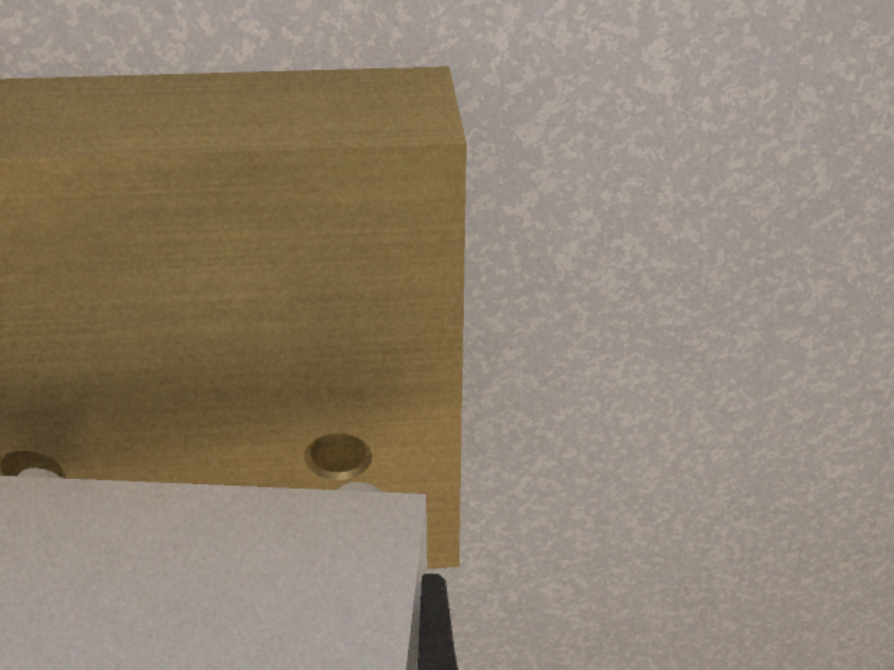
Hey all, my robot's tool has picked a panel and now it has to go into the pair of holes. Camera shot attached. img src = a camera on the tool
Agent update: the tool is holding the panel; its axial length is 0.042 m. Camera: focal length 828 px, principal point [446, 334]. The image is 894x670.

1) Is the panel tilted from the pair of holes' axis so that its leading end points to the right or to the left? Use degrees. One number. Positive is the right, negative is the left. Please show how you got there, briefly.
Leading end at [201, 492]
20 mm back along its center line: [152, 604]
If it were straight, that would be at [177, 614]
The difference has a component of 26.7 px to the left
At about 8.29 px/mm, that's 26.7 / 8.29 = 3.2 mm
Its tail end leans asin(3.2 / 20) = 9° that way, so its leading end points to the right
Answer: 9
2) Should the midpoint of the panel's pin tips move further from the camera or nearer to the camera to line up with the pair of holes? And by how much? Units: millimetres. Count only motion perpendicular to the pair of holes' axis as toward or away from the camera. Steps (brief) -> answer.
Leading end at [201, 492], pair of holes at [185, 465]
Gap along the axis ≈ 7.6 mm
Pushed straight in, it lands at [209, 454]
Its miss has a component of 14.8 px nearer to the camera
Scale that way ≈ 4.51 px/mm
Offset = 14.8 / 4.51 = 3.3 mm
Answer: 3.3 mm further
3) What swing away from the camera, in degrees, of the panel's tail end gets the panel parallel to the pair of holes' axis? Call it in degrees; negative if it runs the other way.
3
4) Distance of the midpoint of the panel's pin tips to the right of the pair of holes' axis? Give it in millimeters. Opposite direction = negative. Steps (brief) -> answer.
Leading end at [201, 492], pair of holes at [185, 465]
Gap along the axis ≈ 7.6 mm
Pushed straight in, it lands at [209, 454]
Its miss has a component of 20.6 px to the right
Scale that way ≈ 6.77 px/mm
Offset = 20.6 / 6.77 = 3.0 mm
Answer: 3.0
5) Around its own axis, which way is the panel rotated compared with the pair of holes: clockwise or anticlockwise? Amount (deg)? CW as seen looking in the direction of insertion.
0°
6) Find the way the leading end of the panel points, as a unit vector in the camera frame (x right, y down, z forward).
[0.06, -0.54, 0.84]
